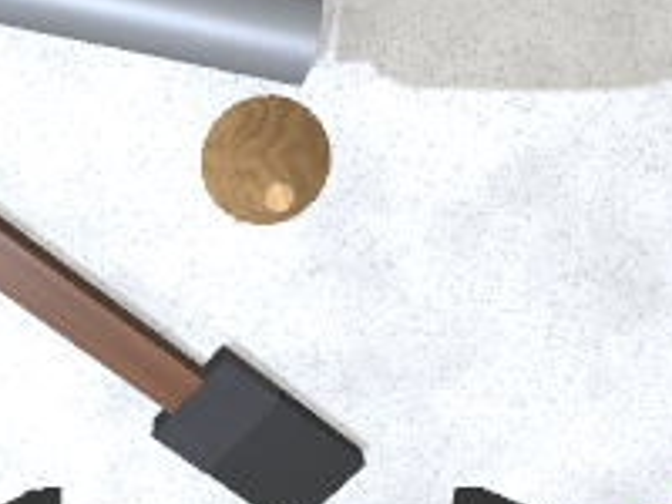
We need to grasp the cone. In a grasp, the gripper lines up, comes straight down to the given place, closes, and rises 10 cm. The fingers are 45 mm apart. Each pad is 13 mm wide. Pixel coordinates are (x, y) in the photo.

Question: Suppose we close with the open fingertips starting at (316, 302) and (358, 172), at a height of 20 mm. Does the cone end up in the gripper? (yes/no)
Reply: no
